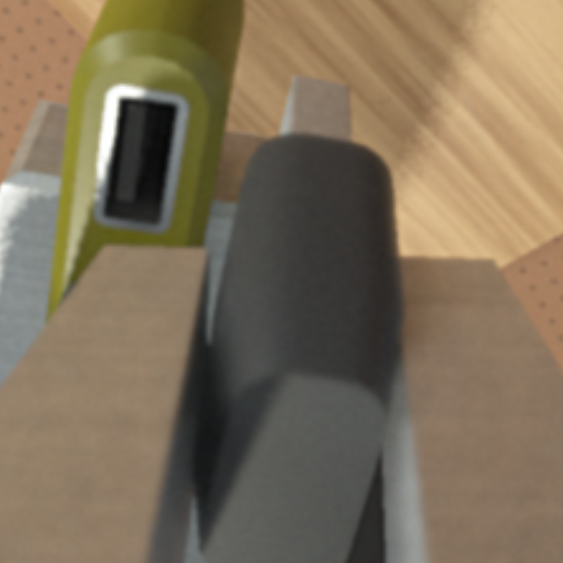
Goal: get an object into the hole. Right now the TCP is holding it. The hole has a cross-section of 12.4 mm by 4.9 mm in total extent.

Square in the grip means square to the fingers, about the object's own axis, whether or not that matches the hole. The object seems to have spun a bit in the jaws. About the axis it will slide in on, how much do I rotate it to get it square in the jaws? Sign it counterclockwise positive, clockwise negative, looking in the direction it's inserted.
10°

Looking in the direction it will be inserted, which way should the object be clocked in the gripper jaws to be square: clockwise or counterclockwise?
Counterclockwise

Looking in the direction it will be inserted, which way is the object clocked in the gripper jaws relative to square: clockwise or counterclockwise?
Clockwise

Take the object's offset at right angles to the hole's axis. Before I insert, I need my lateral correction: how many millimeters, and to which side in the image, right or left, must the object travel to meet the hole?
13 mm, left

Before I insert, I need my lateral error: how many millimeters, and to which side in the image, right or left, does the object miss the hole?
13 mm, right

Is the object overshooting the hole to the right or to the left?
right

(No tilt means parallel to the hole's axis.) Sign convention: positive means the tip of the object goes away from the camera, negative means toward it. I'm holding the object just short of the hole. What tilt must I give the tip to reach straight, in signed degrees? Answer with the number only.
-3

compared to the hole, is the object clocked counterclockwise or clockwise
clockwise

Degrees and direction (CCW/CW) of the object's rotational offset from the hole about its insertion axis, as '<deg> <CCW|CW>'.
2 CW

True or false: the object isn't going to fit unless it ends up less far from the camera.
False

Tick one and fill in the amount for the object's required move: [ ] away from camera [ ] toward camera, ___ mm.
Away from camera, 5 mm

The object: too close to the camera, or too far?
Too close
